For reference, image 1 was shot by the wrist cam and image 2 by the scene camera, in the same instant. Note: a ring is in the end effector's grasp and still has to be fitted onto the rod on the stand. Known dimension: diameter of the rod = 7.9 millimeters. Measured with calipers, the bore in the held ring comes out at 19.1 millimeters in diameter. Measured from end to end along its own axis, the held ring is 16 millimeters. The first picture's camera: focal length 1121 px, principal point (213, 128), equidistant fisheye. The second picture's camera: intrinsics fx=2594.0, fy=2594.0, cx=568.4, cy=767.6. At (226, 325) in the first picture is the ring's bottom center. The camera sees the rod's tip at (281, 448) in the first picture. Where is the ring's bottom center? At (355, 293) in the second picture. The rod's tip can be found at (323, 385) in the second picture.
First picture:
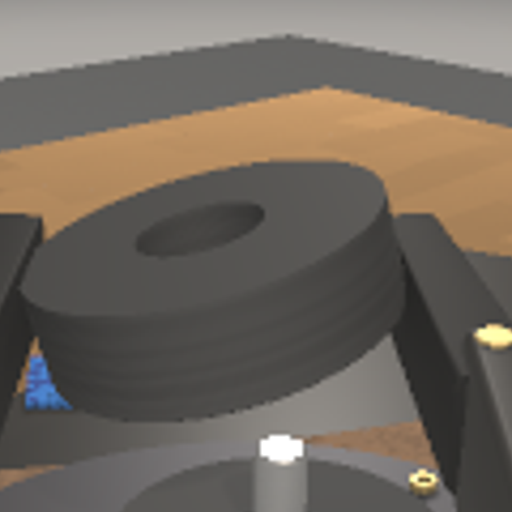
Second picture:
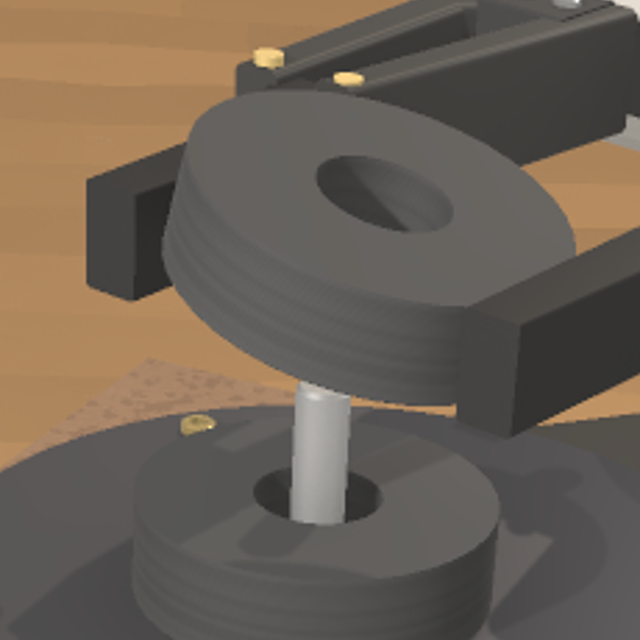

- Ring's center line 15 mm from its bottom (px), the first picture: (200, 232)
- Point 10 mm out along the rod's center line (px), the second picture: (327, 319)
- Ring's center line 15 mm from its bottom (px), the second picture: (383, 197)
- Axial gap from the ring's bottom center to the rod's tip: 17.8 mm
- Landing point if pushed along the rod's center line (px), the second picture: (348, 412)
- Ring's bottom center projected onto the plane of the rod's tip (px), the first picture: (226, 431)

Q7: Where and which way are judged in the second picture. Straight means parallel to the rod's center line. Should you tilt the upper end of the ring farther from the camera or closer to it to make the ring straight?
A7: farther

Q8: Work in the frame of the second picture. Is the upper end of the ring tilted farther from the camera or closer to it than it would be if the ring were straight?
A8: closer

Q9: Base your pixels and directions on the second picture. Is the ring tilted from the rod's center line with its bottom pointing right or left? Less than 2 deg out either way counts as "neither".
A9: Left

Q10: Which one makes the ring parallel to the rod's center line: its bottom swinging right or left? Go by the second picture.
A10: Right

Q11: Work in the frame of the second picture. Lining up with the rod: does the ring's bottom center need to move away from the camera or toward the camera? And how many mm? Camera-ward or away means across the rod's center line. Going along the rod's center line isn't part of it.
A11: Away, 8.9 mm

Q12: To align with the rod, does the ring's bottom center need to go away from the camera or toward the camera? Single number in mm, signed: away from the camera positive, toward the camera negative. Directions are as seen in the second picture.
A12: 8.9

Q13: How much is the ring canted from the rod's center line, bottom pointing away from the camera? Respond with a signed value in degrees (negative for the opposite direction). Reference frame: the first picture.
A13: 1

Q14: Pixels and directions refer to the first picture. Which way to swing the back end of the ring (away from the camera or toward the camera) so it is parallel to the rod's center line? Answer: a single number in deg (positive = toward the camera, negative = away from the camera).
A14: -1
